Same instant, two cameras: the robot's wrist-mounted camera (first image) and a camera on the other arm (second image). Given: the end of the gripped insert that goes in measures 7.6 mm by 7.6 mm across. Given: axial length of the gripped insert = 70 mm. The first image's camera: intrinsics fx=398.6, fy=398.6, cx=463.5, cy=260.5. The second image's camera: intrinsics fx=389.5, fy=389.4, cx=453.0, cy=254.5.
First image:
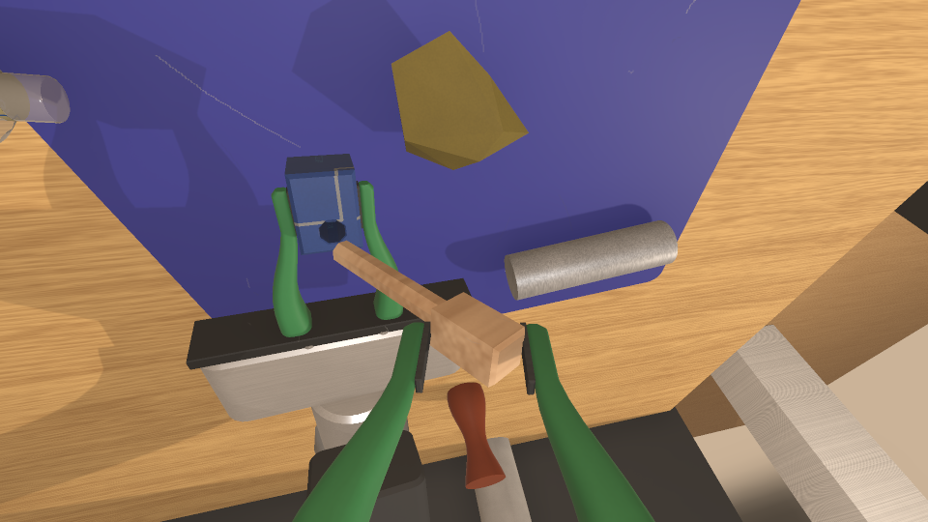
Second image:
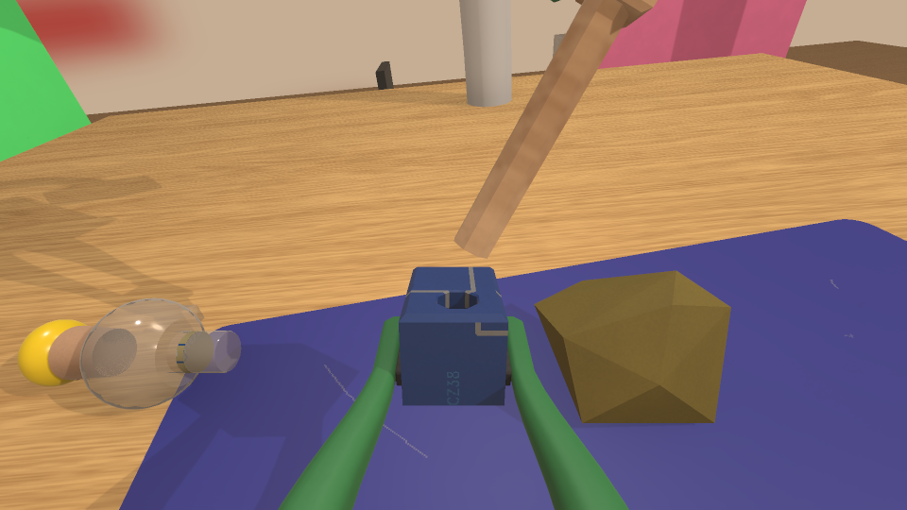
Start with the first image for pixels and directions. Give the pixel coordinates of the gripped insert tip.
(343, 251)

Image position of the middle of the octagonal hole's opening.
(332, 232)

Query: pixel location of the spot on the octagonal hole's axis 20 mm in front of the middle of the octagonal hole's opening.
(335, 259)

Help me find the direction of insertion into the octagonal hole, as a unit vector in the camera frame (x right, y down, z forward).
[-0.32, -0.49, 0.81]

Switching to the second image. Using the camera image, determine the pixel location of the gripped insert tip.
(470, 247)

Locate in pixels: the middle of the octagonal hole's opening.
(457, 298)

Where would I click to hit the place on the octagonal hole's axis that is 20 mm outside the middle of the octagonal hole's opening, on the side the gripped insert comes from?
(457, 208)

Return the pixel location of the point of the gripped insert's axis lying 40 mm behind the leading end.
(579, 55)

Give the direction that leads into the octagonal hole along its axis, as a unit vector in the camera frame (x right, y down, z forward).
[0.00, 0.95, 0.32]

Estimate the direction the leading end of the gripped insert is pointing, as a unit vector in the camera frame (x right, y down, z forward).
[-0.46, 0.84, 0.28]

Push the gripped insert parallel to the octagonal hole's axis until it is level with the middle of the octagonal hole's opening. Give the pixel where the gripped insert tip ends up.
(469, 302)

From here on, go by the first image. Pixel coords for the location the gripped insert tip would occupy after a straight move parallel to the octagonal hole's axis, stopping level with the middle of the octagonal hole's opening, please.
(340, 235)

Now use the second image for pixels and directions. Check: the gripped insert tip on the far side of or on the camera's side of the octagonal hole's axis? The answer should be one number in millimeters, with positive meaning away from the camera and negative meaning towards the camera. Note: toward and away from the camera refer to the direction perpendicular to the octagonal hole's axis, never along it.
-1.8

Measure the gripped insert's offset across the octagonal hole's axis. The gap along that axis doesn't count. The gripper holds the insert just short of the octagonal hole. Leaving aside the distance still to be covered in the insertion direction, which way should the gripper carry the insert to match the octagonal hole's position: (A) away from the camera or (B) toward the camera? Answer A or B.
A

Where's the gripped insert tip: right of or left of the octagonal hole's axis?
right

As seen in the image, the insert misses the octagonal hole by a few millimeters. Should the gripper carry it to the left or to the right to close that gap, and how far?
To the left, 2.7 mm
